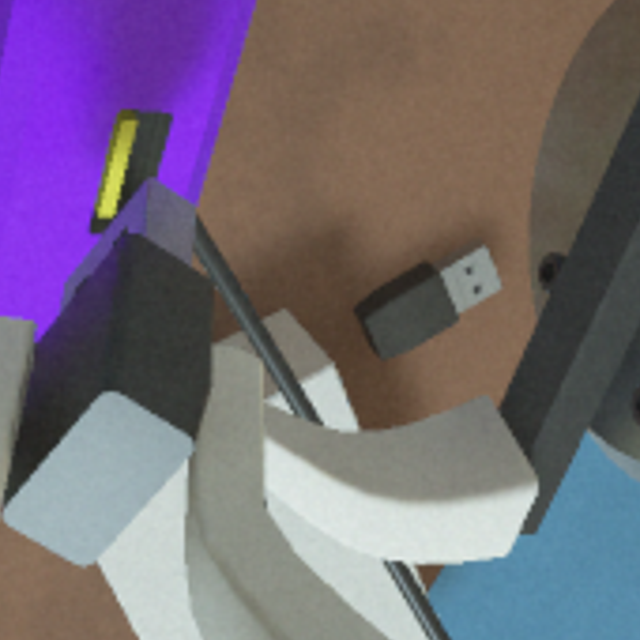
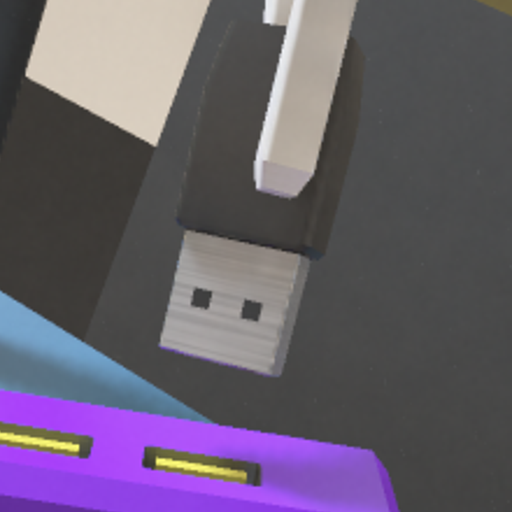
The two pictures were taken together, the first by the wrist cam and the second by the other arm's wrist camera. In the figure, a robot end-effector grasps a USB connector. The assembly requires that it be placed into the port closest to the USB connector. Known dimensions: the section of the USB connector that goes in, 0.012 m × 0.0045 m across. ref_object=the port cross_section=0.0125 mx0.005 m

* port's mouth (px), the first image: [129, 175]
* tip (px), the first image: [129, 244]
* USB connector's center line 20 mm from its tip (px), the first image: [110, 382]
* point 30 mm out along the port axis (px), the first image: [237, 404]
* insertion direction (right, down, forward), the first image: [-0.27, -0.57, 0.77]
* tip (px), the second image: [219, 362]
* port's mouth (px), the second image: [202, 465]
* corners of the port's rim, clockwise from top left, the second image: [144, 444], [261, 463], [262, 487], [141, 467]
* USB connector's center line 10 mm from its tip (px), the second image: [243, 263]
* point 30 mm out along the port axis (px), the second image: [260, 171]
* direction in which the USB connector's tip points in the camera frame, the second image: [-0.23, 0.95, 0.19]
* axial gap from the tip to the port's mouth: 10.5 mm
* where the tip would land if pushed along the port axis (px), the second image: [202, 452]
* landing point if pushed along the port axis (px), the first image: [98, 174]
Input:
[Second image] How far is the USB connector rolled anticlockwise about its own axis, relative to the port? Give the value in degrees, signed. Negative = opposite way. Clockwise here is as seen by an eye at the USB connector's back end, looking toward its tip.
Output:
-23
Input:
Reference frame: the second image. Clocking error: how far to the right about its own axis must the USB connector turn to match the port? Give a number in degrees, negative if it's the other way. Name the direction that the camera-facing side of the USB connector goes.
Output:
+23
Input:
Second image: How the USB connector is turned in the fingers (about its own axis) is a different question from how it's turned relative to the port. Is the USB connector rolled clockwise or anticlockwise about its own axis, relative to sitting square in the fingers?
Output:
clockwise
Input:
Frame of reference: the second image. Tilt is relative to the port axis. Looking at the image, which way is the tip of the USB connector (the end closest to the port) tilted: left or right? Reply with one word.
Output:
left
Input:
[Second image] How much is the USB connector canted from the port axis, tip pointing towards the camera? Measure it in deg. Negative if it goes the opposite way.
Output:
+19
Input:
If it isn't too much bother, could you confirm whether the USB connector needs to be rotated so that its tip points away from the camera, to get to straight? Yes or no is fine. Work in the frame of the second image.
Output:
Yes
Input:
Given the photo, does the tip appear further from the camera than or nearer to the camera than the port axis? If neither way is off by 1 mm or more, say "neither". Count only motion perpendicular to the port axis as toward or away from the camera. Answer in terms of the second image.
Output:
further
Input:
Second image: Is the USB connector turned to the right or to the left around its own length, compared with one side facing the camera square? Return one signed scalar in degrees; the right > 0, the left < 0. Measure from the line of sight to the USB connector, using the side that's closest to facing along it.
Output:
-18
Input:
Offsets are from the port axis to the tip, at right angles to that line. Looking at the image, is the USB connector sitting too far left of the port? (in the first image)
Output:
Yes
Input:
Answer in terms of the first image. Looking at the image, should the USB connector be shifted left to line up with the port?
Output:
No
